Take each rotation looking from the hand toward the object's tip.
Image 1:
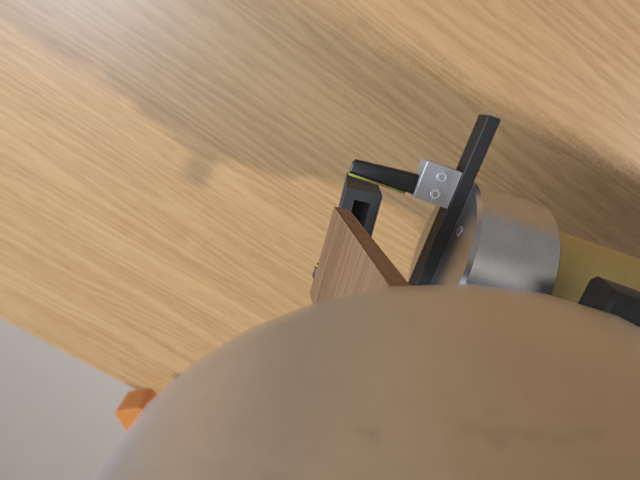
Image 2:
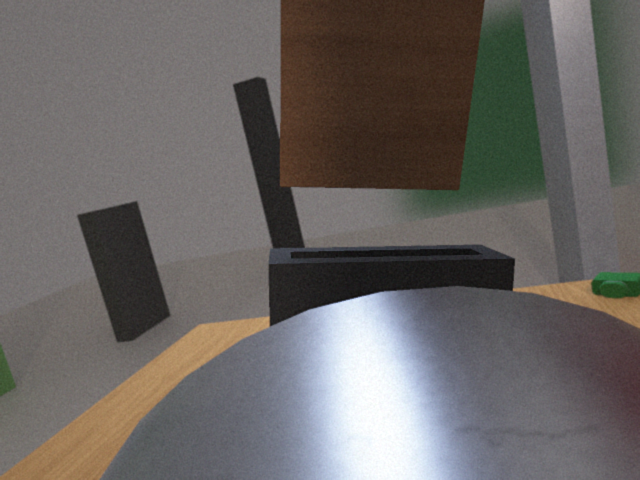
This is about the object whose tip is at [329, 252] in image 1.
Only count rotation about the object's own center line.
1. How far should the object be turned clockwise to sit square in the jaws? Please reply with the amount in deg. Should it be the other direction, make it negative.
-14
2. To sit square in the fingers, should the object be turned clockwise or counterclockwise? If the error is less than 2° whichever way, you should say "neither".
Counterclockwise
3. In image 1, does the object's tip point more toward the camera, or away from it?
Away
